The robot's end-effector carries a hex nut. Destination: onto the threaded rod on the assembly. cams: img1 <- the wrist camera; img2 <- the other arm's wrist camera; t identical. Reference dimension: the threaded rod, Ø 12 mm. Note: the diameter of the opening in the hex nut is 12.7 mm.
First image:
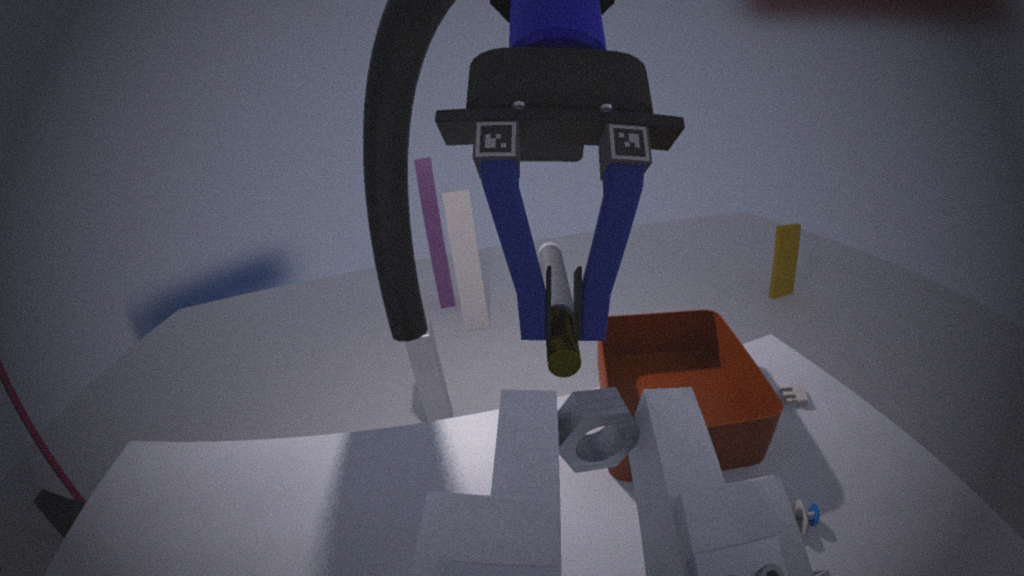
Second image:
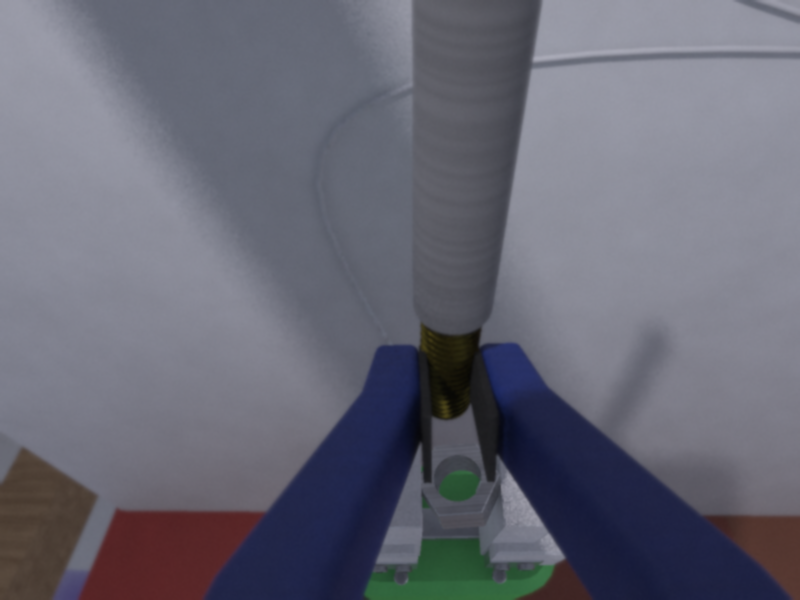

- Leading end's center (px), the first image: (589, 417)
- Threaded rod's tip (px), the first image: (564, 364)
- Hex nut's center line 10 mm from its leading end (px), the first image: (601, 444)
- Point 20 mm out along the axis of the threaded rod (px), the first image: (568, 401)
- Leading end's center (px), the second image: (457, 477)
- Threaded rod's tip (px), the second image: (445, 398)
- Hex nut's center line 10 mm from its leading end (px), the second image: (461, 492)
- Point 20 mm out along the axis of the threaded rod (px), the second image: (442, 439)
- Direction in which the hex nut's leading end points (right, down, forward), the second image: [-0.18, -0.63, -0.76]
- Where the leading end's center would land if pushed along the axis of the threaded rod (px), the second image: (465, 416)
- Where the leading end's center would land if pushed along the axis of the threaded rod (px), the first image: (578, 352)
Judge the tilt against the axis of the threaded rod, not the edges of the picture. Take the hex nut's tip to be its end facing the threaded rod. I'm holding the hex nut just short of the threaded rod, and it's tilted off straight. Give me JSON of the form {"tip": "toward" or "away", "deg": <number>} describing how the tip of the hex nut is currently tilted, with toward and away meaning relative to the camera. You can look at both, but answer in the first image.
{"tip": "toward", "deg": 3}
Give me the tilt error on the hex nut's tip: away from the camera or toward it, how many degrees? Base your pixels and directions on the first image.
Toward the camera, 3°
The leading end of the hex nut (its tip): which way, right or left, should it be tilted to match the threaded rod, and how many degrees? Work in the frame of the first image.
Right, 9°
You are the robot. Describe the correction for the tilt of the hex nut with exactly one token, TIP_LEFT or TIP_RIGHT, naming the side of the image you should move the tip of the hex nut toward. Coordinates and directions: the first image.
TIP_RIGHT
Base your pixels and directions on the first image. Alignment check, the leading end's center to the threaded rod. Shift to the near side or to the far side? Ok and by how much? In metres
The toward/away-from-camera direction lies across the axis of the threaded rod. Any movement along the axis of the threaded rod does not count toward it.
0.0038 m to the far side
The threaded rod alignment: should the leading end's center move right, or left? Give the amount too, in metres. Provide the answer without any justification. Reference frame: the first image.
0.0051 m left
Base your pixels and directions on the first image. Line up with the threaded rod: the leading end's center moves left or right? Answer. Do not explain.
Left
